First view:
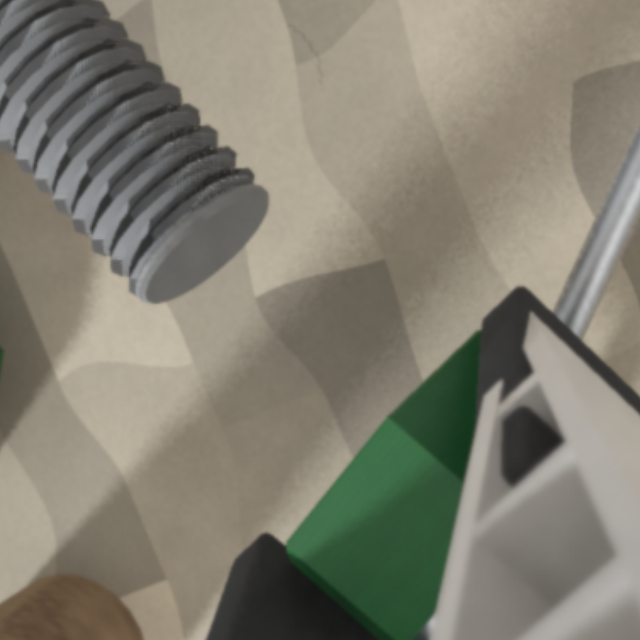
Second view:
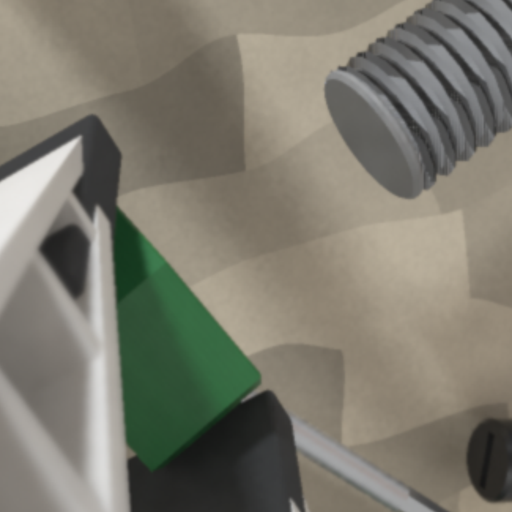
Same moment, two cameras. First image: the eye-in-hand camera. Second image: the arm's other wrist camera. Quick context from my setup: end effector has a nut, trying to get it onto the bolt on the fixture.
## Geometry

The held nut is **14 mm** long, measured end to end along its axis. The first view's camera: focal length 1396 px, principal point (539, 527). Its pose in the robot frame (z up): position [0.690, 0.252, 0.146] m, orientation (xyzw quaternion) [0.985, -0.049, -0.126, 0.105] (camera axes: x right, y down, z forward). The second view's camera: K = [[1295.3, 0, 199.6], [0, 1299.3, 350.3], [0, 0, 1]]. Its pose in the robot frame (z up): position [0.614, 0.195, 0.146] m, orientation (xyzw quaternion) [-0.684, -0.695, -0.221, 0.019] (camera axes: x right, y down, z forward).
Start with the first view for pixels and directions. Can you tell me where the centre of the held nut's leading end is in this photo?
(380, 448)

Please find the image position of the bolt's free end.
(208, 250)

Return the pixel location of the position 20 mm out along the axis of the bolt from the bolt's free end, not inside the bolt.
(352, 412)

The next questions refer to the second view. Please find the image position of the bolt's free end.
(368, 139)

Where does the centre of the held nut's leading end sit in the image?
(179, 280)

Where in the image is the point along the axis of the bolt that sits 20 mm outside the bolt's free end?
(210, 253)

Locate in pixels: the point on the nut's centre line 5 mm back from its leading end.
(140, 313)

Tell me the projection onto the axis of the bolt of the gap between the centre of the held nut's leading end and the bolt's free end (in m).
0.0243

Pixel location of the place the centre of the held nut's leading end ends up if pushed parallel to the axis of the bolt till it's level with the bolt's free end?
(371, 140)

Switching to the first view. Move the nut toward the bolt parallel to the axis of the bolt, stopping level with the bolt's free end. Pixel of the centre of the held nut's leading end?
(204, 250)

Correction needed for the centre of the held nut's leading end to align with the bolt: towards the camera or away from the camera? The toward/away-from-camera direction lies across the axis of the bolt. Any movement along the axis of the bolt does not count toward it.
Away

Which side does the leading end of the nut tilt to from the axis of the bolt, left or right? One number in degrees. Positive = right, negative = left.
-7.5

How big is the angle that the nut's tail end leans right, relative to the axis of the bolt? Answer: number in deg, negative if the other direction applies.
7.5

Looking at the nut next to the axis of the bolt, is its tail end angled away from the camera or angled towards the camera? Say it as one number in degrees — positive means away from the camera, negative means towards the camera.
1.1

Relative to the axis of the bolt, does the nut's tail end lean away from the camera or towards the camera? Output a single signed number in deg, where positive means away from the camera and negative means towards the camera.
1.1

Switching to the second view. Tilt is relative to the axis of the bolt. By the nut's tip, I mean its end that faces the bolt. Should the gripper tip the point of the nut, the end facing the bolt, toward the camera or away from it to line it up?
Away from it
